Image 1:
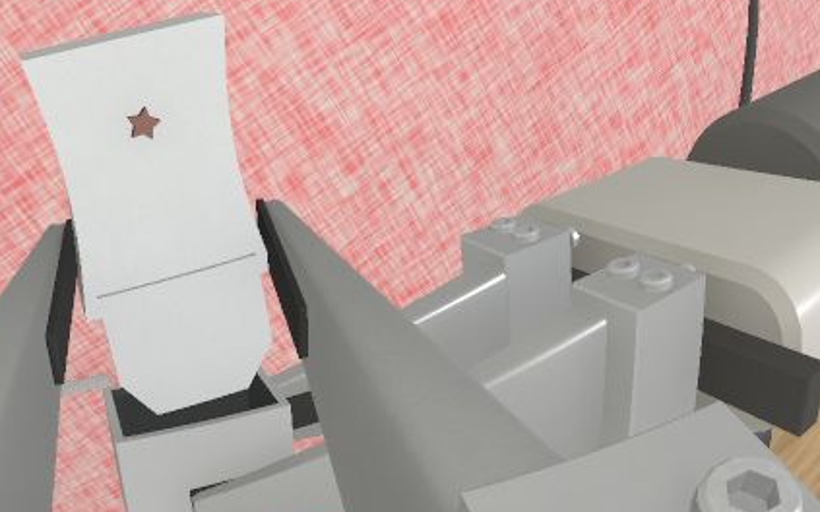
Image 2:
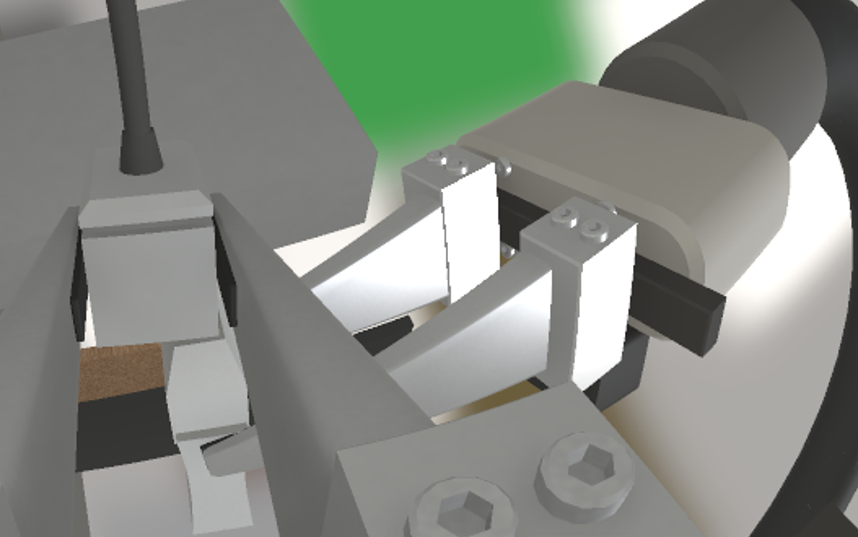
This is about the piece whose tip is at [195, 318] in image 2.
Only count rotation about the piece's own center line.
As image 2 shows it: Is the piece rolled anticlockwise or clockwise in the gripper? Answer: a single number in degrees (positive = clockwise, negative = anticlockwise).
+10
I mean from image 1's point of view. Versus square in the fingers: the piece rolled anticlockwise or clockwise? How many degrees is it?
10° anticlockwise
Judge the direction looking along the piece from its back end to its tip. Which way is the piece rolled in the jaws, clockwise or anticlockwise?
anticlockwise
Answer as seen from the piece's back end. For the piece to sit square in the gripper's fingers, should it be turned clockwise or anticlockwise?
clockwise
